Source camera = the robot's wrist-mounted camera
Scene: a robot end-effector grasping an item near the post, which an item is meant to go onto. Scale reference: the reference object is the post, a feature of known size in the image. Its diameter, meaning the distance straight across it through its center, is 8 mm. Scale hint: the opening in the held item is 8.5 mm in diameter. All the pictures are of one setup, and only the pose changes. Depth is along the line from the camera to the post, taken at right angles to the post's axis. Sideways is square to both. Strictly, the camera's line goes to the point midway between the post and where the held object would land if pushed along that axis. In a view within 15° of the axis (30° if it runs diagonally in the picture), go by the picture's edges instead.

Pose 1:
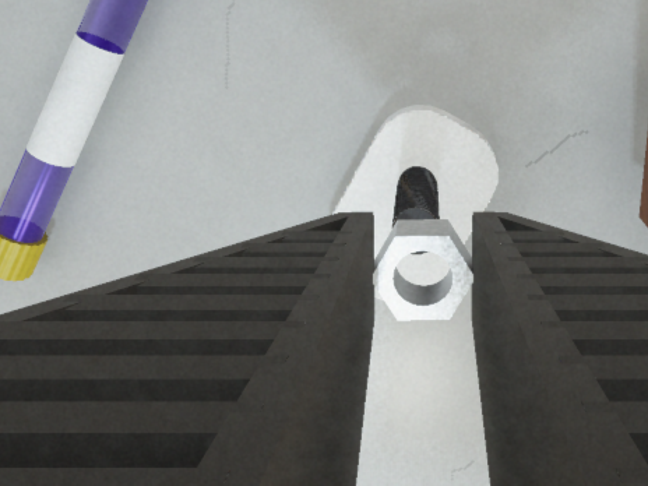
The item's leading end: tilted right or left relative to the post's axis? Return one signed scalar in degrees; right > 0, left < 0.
+1
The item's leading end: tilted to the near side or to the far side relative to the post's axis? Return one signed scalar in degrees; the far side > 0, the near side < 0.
-4
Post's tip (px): (415, 231)
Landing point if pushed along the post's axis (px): (423, 244)

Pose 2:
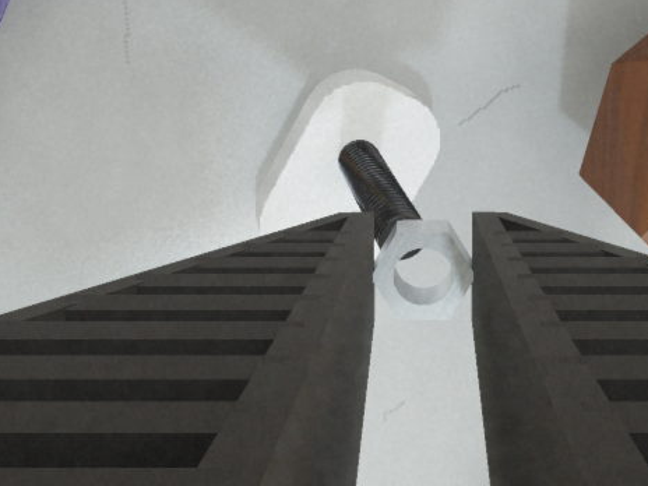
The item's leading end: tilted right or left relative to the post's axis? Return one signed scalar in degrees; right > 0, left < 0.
+10
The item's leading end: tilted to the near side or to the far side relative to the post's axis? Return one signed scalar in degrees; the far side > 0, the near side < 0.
+18
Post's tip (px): (403, 238)
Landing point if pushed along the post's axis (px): (418, 253)

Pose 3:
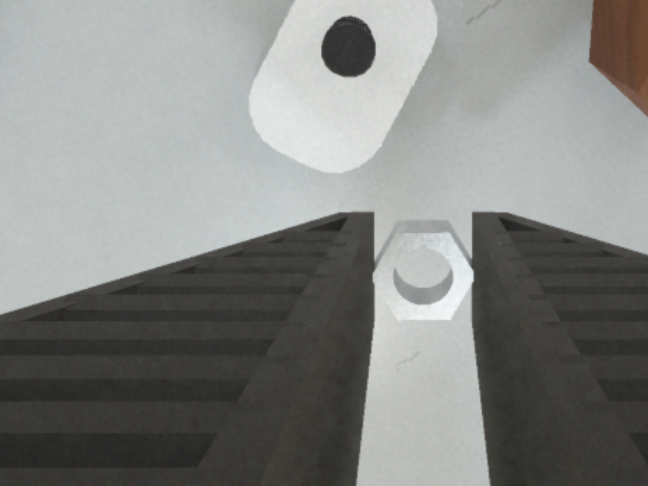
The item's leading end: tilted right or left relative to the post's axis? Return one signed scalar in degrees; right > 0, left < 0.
+5
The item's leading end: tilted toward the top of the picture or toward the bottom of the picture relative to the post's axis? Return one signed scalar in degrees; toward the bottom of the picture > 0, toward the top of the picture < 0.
0
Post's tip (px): (348, 50)
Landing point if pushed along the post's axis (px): (422, 259)

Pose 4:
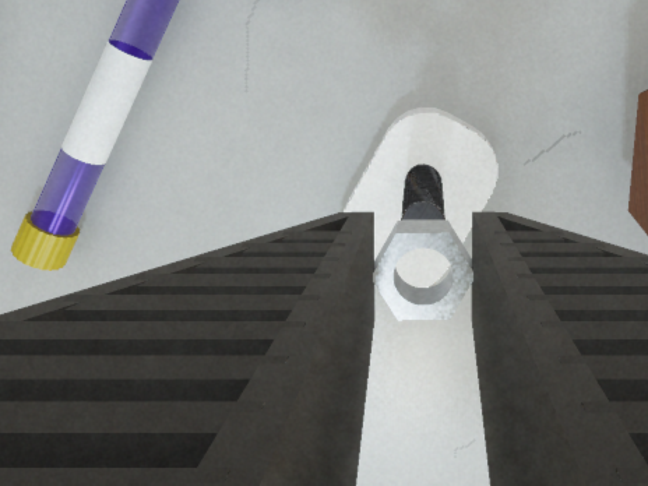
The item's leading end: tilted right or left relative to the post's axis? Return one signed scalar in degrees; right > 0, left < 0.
0
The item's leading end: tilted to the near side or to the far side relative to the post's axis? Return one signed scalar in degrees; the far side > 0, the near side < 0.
0
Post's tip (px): (423, 223)
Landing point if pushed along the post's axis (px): (423, 223)

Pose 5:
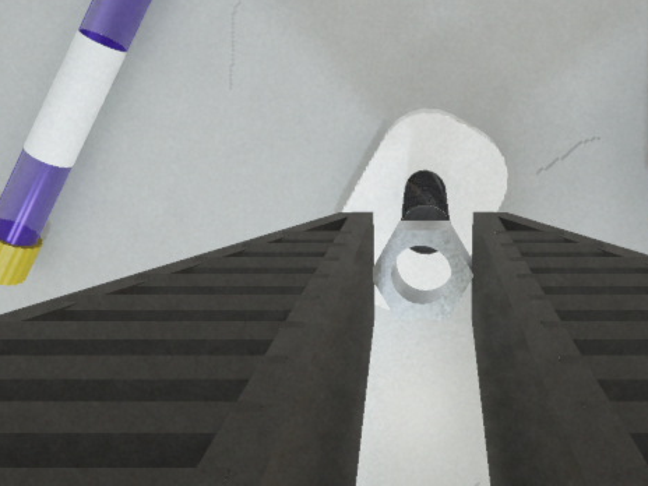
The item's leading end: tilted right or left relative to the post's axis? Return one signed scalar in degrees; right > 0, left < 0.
+5
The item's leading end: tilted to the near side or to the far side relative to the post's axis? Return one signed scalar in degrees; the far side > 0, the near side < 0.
+2
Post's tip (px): (425, 230)
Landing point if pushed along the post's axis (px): (425, 257)

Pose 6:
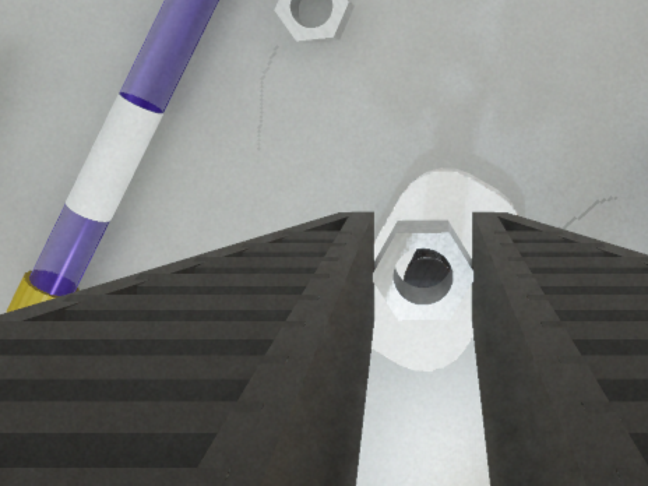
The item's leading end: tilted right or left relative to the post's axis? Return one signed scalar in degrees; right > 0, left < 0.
-5
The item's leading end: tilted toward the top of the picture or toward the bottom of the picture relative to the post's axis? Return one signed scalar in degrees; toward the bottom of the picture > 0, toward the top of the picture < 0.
-8
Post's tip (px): (427, 282)
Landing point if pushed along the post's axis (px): (425, 255)

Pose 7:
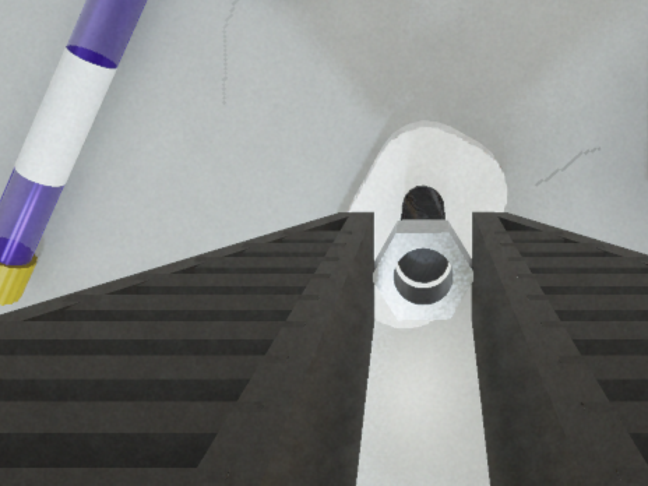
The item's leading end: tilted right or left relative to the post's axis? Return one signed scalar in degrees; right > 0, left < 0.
0
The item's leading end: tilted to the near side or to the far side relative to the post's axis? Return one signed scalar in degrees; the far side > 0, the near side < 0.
0
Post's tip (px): (423, 259)
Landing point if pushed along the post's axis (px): (423, 260)

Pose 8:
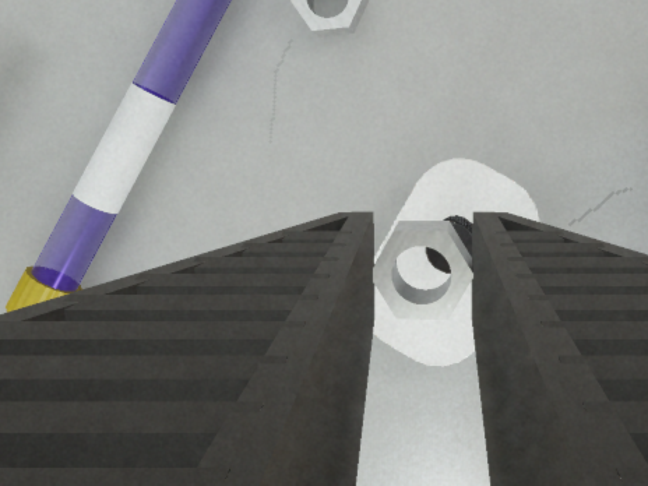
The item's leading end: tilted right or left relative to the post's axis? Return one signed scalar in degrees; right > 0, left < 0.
0
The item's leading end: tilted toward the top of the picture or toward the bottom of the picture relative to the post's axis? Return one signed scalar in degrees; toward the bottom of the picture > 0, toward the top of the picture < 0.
-11
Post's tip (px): (450, 248)
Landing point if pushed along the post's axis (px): (426, 260)
